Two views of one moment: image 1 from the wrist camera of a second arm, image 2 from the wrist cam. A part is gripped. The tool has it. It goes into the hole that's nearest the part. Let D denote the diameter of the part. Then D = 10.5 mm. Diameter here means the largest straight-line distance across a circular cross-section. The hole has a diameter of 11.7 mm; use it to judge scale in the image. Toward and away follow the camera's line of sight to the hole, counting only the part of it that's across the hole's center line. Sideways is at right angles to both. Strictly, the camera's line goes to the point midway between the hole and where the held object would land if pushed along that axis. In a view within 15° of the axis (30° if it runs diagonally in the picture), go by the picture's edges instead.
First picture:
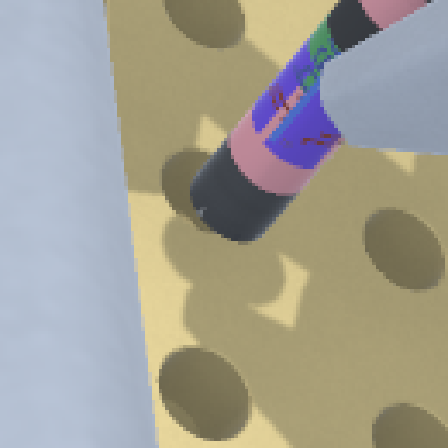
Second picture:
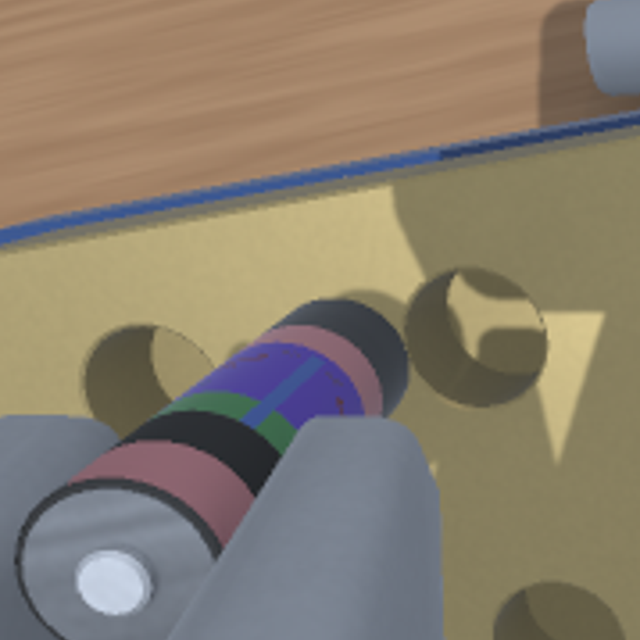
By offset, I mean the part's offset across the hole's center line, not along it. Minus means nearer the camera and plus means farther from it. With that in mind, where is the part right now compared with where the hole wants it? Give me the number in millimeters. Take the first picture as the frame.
-7.3 mm
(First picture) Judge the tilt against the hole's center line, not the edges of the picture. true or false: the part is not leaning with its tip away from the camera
true
